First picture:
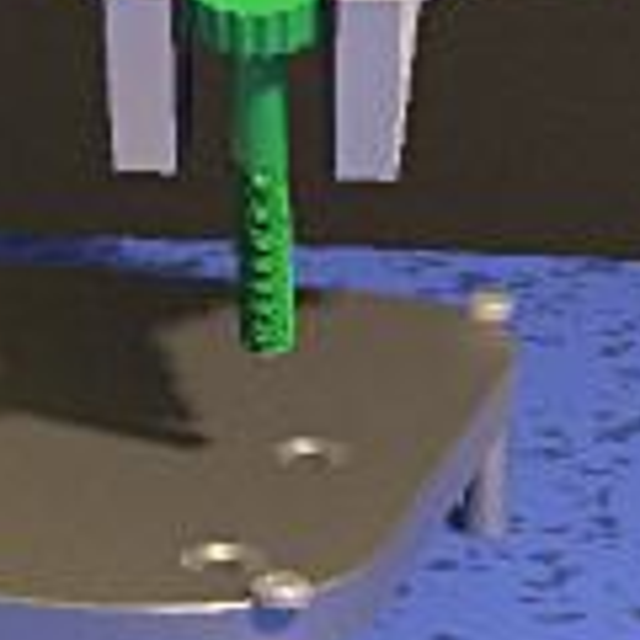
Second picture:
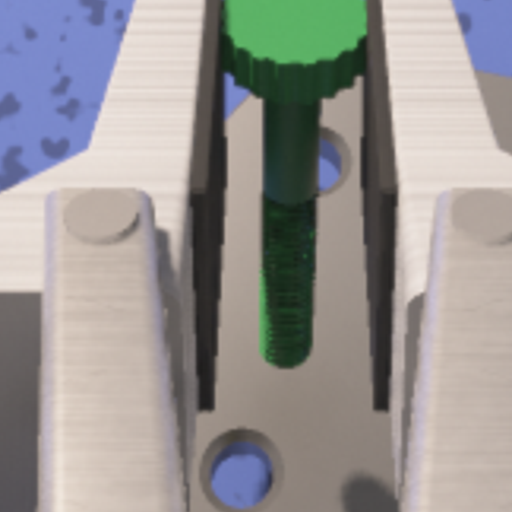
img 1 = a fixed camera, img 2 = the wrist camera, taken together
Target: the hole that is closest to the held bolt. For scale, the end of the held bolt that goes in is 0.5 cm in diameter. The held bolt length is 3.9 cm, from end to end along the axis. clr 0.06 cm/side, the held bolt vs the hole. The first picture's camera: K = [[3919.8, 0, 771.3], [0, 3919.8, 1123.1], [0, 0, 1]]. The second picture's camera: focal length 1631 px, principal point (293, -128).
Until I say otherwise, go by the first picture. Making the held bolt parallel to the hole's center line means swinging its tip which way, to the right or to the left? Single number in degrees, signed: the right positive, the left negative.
-1

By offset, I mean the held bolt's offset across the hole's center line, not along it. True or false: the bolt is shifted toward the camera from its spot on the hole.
True

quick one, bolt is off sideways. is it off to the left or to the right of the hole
to the left

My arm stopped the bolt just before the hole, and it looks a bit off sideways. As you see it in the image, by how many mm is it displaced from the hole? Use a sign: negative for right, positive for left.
+4.2 mm

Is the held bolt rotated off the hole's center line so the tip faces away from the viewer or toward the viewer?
Away

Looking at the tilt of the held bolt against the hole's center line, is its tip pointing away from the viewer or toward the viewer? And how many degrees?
Away, 24 degrees
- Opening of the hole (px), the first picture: (313, 452)
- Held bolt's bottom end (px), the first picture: (266, 338)
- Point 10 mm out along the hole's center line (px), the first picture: (312, 348)
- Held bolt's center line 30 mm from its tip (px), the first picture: (257, 60)
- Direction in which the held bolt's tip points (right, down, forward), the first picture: [-0.07, 0.63, 0.77]
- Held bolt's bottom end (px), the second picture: (285, 348)
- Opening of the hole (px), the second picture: (241, 472)
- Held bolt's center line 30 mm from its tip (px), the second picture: (292, 99)
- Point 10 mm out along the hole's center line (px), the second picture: (240, 446)
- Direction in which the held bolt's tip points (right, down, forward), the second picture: [-0.02, 0.83, 0.55]
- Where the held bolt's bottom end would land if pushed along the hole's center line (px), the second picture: (284, 387)
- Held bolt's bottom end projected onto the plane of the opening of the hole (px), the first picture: (268, 477)

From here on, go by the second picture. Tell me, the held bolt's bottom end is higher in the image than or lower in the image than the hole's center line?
Higher

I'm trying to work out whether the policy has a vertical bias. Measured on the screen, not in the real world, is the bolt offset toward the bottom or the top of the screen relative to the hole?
Top
